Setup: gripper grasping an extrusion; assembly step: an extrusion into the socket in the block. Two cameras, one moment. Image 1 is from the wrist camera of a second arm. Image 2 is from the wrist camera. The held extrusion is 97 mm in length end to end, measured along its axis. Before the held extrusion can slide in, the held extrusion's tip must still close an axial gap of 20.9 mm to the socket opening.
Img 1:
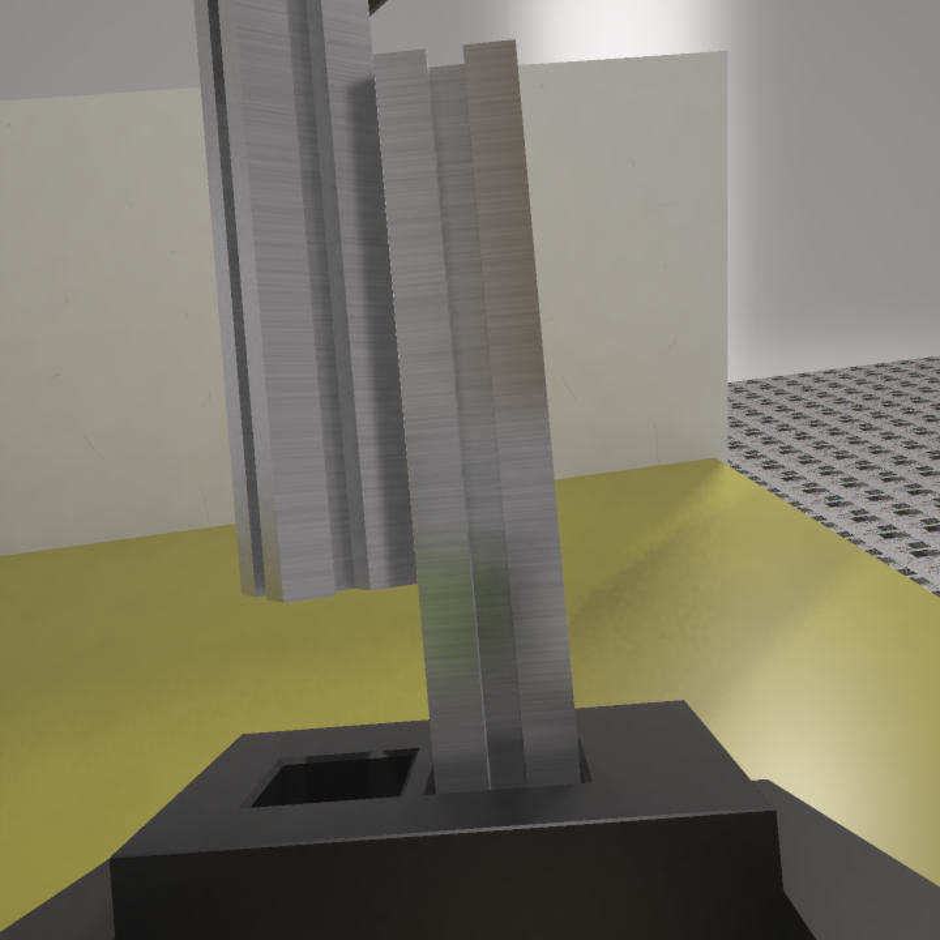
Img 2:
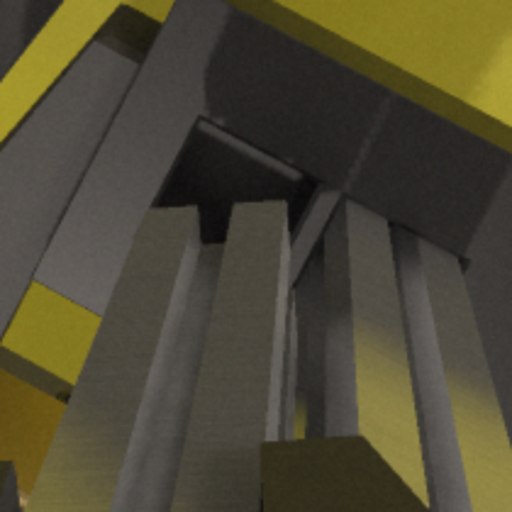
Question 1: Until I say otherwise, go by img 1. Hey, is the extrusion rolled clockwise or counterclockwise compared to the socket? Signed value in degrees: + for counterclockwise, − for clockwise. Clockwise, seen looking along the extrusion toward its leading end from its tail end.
32.4
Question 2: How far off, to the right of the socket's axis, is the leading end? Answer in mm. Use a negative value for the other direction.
0.7
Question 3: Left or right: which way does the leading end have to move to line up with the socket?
Left
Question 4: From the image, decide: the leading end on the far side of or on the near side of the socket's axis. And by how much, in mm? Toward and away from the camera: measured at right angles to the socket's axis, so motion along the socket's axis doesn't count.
Near side, 1.3 mm
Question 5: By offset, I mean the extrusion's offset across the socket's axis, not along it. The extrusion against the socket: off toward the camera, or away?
toward the camera
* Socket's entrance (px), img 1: (335, 775)
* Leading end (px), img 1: (327, 589)
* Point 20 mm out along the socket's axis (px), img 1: (321, 597)
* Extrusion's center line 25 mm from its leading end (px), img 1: (308, 365)
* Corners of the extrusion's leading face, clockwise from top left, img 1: (241, 594), (362, 578), (417, 583), (283, 602)
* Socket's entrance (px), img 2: (229, 210)
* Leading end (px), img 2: (221, 274)
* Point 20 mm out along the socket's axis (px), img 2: (218, 258)
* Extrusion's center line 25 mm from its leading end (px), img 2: (205, 354)
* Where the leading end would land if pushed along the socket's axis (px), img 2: (232, 222)
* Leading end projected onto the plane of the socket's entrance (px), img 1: (342, 778)
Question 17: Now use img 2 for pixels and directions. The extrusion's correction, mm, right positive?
-0.6 mm
